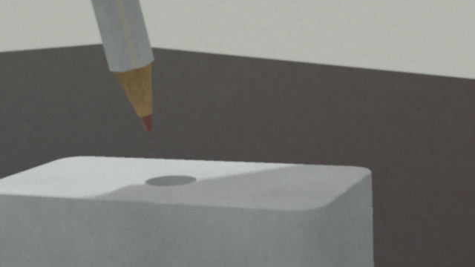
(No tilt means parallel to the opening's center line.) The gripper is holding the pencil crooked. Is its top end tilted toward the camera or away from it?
toward
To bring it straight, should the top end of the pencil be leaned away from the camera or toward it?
Lean it 6 degrees away from the camera.
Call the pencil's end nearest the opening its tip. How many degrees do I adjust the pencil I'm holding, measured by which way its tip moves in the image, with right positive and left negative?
-11°
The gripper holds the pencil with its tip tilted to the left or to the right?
The tip is tilted to the right.
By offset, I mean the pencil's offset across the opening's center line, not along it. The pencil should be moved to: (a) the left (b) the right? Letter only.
b
